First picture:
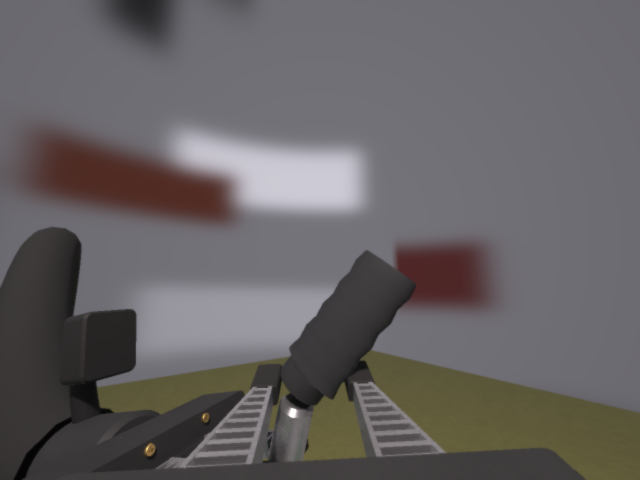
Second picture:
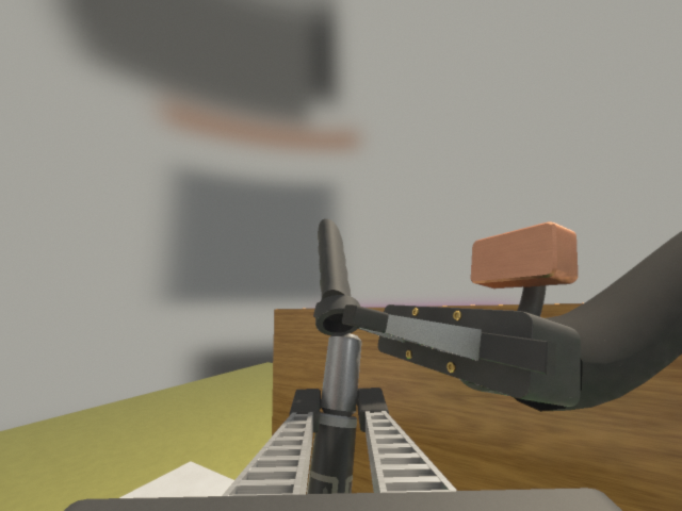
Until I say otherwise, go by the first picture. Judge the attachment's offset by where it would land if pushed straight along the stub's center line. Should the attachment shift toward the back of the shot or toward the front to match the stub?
Toward the front
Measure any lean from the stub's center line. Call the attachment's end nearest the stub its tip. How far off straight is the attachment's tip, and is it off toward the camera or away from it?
3°, toward the camera
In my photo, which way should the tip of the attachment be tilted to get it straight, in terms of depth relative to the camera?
Away from the camera
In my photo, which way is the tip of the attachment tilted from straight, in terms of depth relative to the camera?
Toward the camera
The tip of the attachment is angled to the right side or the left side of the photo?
It is angled to the left side.
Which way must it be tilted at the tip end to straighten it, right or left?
right
